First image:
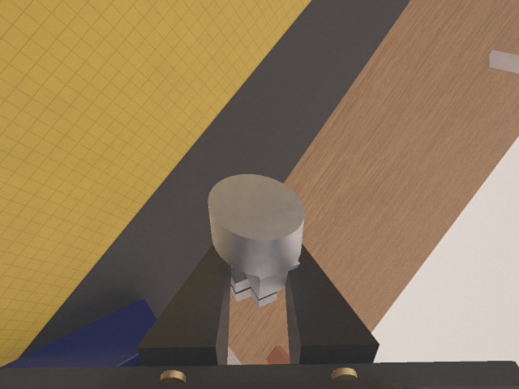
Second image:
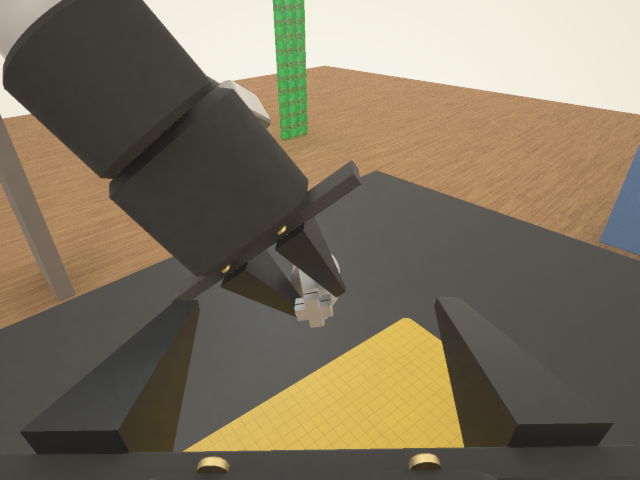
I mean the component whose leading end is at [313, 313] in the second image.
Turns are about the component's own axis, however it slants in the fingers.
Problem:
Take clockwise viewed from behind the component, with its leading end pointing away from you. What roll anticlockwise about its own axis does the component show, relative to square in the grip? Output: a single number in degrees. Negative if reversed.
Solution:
+26

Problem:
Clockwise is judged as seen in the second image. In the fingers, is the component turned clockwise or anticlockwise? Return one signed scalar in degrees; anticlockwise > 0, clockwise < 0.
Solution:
-26

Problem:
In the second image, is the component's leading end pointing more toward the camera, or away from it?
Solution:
Toward
